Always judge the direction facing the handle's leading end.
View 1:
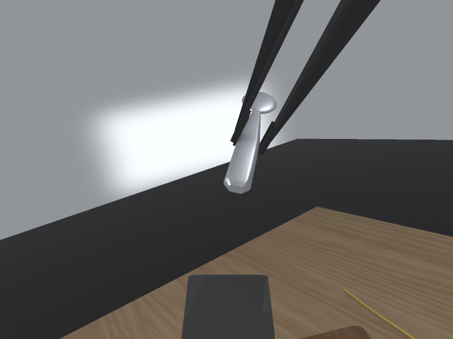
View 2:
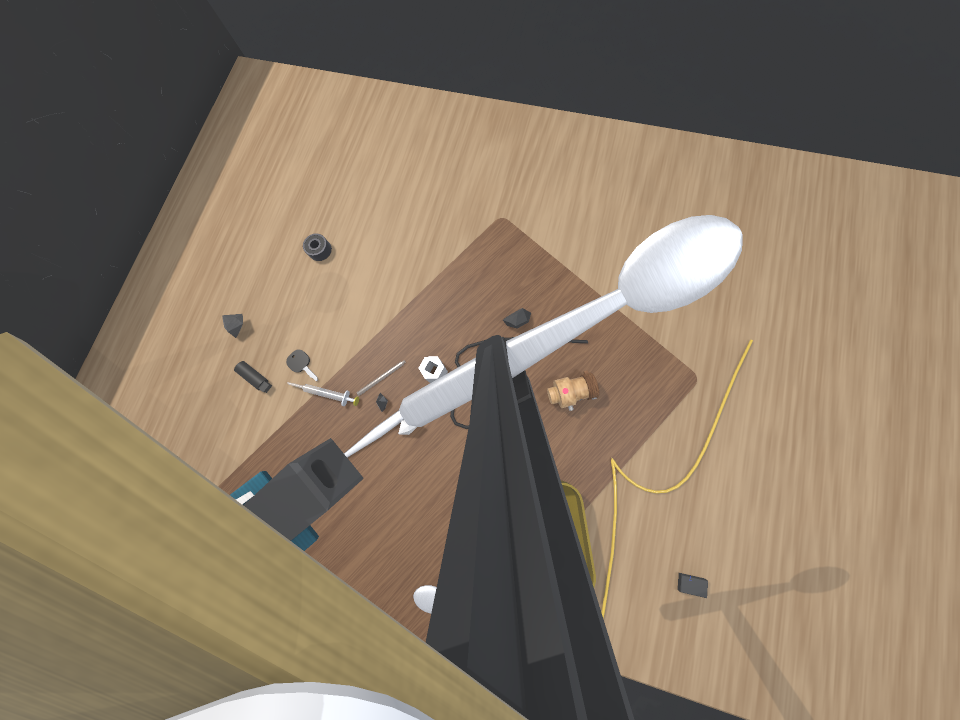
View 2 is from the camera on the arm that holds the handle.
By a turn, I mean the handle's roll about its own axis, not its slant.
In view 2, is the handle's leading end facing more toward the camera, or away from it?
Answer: away
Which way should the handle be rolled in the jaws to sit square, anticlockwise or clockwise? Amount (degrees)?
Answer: clockwise, 14.0 degrees
